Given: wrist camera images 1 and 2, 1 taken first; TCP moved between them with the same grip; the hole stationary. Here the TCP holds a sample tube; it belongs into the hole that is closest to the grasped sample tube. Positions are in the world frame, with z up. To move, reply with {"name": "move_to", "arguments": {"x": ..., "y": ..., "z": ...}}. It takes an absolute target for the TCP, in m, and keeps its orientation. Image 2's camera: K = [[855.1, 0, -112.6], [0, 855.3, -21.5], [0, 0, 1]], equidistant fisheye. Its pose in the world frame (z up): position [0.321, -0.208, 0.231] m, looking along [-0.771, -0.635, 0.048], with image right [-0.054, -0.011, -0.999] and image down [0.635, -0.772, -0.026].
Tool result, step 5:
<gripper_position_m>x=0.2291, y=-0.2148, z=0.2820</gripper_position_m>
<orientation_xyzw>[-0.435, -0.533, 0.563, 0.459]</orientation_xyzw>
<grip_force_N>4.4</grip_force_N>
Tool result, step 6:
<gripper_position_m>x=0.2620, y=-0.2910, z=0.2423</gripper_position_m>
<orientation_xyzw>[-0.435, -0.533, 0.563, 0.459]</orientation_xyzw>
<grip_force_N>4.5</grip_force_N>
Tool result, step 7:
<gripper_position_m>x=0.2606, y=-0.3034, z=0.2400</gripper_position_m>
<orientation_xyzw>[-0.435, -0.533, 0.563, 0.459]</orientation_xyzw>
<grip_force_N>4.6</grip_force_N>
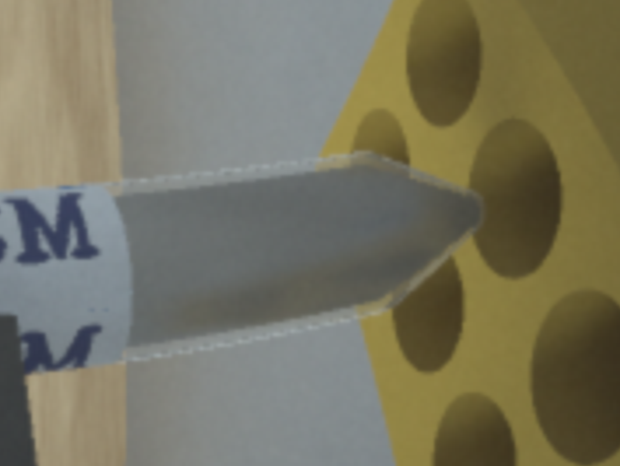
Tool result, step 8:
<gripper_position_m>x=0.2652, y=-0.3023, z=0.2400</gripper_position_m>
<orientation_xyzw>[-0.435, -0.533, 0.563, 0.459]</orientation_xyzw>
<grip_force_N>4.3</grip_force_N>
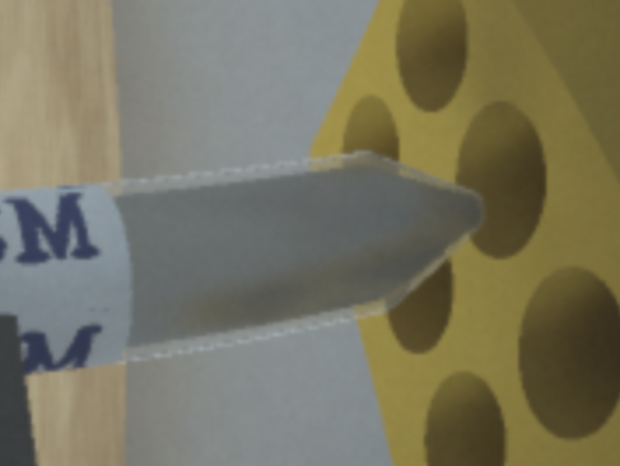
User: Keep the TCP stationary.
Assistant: {"name": "move_to", "arguments": {"x": 0.2652, "y": -0.3023, "z": 0.2400}}
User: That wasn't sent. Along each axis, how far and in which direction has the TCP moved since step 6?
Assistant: x=0.0032, y=-0.0113, z=-0.0023
